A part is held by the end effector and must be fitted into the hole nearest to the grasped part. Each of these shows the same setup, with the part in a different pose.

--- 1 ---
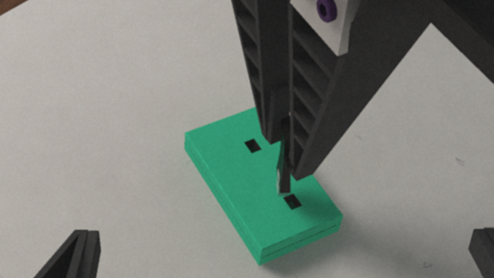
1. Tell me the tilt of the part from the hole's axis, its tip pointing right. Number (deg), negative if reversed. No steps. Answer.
4
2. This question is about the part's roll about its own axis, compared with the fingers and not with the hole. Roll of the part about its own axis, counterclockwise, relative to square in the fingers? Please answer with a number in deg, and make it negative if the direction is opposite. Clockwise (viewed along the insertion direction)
-25
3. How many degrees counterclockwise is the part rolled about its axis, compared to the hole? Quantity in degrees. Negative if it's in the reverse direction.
-25
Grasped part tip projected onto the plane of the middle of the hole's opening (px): [281, 195]
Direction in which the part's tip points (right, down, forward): [0.01, 0.66, 0.75]
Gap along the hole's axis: 2.6 mm

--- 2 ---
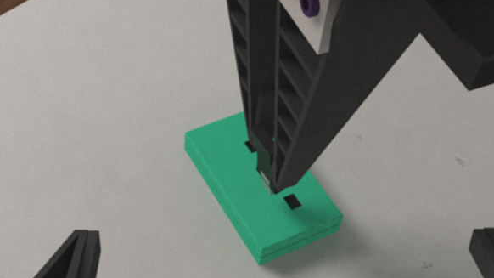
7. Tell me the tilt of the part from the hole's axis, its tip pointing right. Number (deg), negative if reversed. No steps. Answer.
9
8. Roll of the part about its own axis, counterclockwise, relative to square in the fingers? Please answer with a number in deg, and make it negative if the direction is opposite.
7
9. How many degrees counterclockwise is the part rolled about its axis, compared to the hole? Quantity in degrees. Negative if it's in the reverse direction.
2
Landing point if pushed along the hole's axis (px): [269, 199]
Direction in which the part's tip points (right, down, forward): [0.15, 0.49, 0.86]
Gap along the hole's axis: 6.2 mm

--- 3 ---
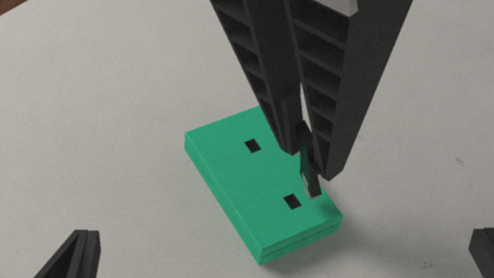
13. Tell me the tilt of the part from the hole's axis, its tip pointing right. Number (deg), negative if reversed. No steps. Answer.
13
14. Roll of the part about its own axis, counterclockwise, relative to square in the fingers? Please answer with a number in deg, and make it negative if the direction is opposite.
-25
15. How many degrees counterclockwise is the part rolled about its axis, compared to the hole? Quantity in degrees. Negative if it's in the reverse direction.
-13
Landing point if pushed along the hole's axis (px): [309, 202]
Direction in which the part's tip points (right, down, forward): [0.18, 0.63, 0.76]
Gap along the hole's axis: 4.3 mm

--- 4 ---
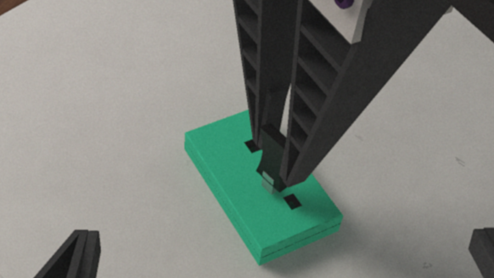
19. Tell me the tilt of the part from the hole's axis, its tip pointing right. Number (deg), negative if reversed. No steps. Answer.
1
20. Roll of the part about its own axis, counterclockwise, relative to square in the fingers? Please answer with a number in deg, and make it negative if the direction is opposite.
12
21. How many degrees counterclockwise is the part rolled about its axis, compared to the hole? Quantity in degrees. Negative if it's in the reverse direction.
13
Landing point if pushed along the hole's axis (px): [269, 189]
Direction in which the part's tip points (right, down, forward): [0.00, 0.54, 0.84]
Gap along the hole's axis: 0.9 mm

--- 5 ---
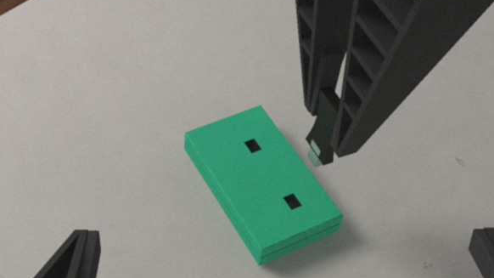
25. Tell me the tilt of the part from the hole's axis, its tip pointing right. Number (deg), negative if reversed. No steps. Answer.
-3
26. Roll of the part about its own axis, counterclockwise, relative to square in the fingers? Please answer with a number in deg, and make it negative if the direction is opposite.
3
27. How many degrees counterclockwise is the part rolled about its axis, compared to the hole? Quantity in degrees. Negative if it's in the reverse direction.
-2
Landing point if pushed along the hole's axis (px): [308, 190]
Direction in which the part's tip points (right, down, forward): [-0.08, 0.55, 0.83]
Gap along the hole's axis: 14.8 mm
